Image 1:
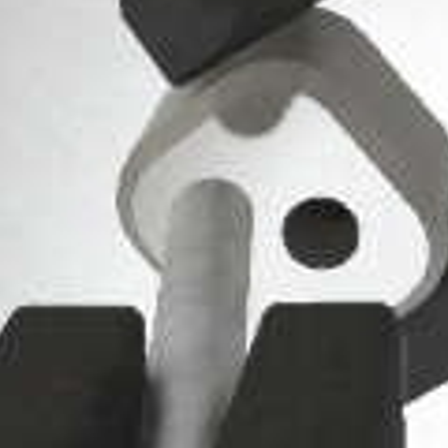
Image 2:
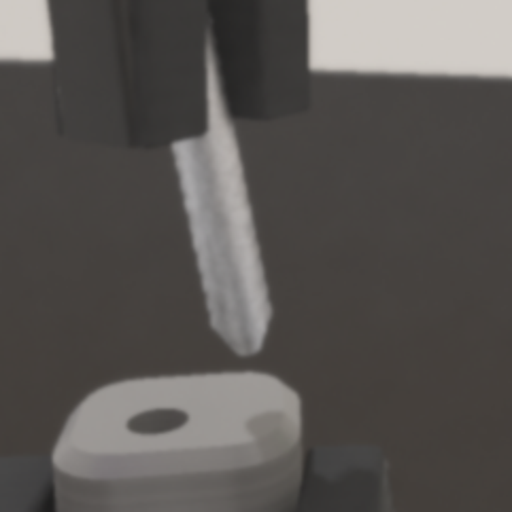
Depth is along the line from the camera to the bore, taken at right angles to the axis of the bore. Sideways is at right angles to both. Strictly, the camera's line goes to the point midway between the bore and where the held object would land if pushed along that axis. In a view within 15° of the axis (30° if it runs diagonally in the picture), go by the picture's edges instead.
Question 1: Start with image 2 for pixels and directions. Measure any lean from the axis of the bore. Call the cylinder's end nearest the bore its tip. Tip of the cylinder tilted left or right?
Right
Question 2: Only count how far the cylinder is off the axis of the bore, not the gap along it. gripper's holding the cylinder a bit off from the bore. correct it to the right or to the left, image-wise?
to the left
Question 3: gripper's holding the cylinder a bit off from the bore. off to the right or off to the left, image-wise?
to the right
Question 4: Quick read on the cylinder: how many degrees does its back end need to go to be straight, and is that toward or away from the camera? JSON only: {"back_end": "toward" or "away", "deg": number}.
{"back_end": "away", "deg": 2}
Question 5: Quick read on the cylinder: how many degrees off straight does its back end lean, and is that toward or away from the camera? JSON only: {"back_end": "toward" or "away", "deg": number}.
{"back_end": "toward", "deg": 2}
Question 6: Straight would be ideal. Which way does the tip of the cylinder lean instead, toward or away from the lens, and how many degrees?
Away from the lens, 2°
